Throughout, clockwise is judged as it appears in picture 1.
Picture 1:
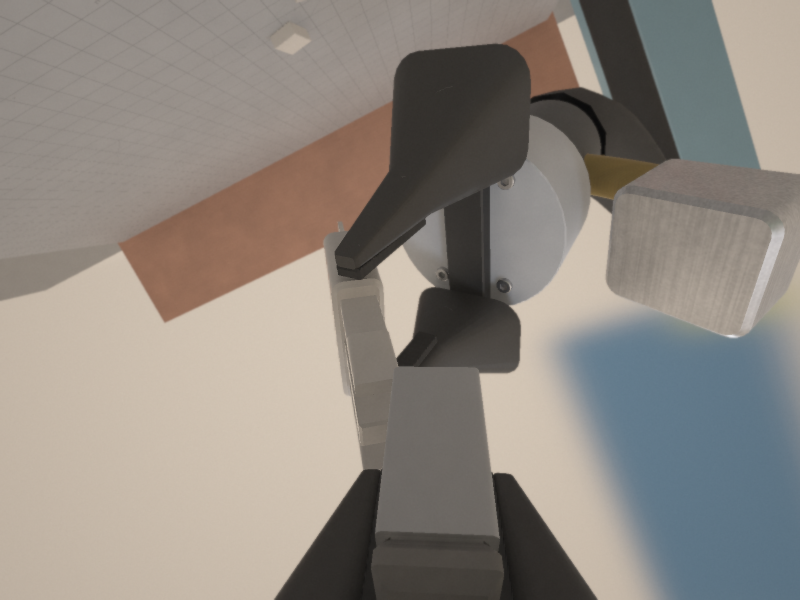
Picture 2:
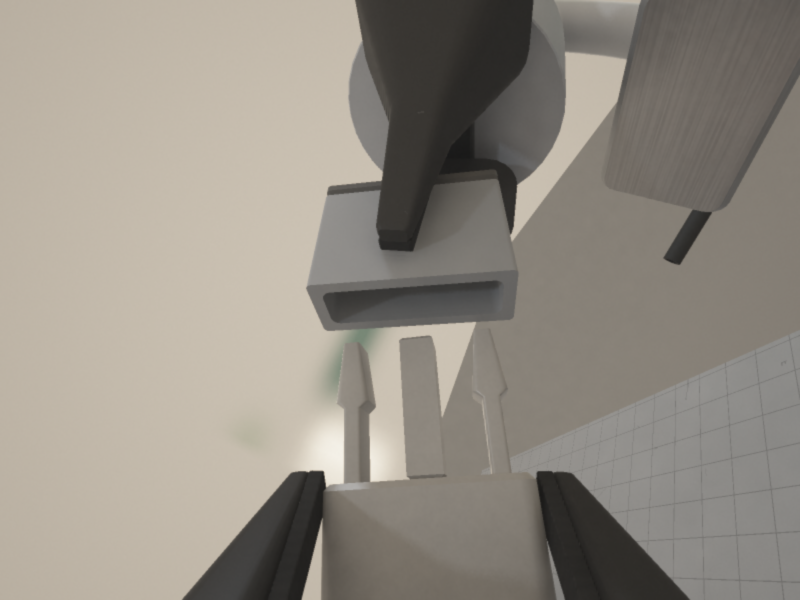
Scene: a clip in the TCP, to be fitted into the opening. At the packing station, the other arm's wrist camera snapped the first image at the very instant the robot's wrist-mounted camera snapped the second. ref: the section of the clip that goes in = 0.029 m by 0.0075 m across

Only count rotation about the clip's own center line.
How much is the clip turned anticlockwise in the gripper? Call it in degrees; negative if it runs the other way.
-5.8
